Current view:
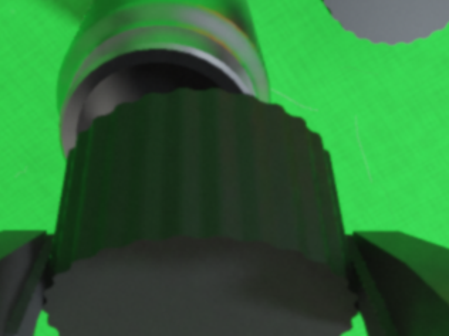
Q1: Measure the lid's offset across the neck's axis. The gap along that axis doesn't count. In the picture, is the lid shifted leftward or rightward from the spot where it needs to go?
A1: It's shifted rightward.
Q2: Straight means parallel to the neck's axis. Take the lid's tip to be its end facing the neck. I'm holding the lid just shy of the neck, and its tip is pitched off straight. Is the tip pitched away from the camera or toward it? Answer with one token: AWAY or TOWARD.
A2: TOWARD
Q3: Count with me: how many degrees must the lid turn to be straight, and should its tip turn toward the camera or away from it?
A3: 22 degrees, away from the camera.
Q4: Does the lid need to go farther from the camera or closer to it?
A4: Farther from the camera, by 1.3 mm.
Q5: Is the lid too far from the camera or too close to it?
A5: Too close to the camera, by 1.3 mm.
